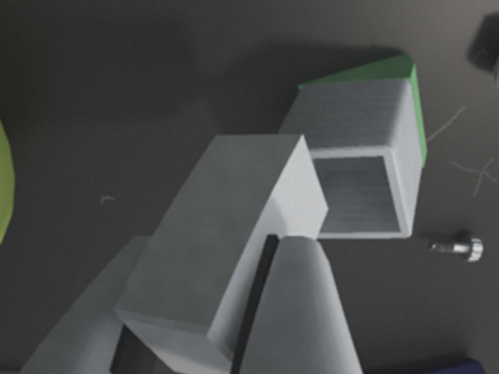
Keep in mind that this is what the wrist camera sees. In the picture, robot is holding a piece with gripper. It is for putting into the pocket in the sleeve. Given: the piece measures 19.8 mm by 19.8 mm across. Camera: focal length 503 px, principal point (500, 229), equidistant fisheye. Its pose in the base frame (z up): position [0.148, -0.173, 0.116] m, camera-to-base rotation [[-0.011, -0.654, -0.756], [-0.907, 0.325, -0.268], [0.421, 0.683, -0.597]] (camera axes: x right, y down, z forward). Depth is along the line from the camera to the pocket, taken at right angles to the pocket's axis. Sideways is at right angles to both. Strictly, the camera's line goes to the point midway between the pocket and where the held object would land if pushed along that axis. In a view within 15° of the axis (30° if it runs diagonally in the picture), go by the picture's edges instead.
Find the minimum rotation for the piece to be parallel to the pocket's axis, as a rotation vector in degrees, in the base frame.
[4, 0, 0]
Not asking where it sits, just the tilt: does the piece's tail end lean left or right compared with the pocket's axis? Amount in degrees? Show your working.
Tip at (274, 169)
30 mm back along its center line: (214, 292)
If it were straight, that would be at (225, 293)
The difference has a component of 11.4 px left
At about 5.73 px/mm, that's 11.4 / 5.73 = 2.0 mm
Its tail end leans asin(2.0 / 30) = 4° that way, so its tip points right
=> Left, 4°
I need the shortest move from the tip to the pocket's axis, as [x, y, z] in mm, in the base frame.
[-15.9, -8.4, 3.9]
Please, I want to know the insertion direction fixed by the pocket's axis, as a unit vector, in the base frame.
[0.00, -0.42, -0.91]
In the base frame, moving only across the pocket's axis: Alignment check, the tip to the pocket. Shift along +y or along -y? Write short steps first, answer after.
Move right ≈ 16.0 mm, along [-0.51, -0.78, 0.36]
Move farther from the camera ≈ 9.0 mm, along [-0.86, 0.46, -0.21]
y: 16.0 × -0.78 + 9.0 × 0.46 = -8.3 mm
=> -y
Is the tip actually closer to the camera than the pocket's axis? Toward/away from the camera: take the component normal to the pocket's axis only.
Yes
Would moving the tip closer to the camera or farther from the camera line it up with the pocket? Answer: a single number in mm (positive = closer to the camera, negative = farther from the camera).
-9.0
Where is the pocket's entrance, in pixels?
(341, 198)
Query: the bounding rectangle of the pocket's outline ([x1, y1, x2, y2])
[276, 155, 401, 233]
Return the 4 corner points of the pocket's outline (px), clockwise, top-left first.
(276, 160), (383, 155), (401, 232), (307, 233)
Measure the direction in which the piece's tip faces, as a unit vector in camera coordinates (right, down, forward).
[0.08, -0.75, 0.65]
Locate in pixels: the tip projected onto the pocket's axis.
(334, 221)
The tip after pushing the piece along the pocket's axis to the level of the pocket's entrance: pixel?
(284, 146)
